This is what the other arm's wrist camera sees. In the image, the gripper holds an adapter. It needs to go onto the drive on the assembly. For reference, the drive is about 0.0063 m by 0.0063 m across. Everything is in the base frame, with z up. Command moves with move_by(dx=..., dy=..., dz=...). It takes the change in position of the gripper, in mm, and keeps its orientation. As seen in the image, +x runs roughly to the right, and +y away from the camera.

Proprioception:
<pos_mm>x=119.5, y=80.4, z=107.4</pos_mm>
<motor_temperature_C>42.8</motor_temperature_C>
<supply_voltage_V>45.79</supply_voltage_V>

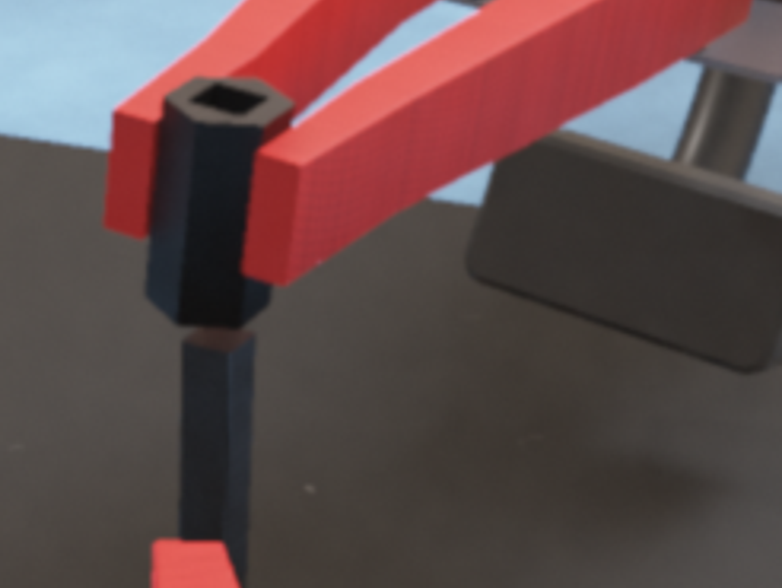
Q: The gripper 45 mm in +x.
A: move_by(dx=45.0, dy=0.0, dz=0.0)
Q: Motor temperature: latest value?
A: 42.8 C
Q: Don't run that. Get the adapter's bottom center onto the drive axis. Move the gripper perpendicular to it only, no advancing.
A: move_by(dx=1.4, dy=-1.2, dz=0.0)
